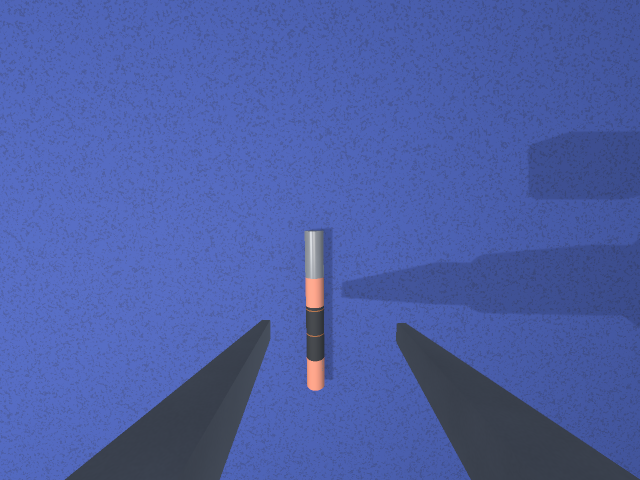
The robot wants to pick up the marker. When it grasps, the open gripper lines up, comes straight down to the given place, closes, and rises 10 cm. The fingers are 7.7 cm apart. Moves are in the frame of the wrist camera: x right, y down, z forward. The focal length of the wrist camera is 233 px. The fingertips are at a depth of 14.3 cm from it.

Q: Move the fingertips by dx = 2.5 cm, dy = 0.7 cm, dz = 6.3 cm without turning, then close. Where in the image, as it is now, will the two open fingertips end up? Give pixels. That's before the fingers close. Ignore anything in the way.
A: [314, 309] and [401, 311]

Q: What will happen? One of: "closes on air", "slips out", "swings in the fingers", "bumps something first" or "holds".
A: bumps something first

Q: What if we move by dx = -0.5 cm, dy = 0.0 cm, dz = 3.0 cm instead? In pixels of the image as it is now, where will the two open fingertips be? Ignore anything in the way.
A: [272, 313] and [376, 315]

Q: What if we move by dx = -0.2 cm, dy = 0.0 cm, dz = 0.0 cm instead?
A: [267, 329] and [393, 331]
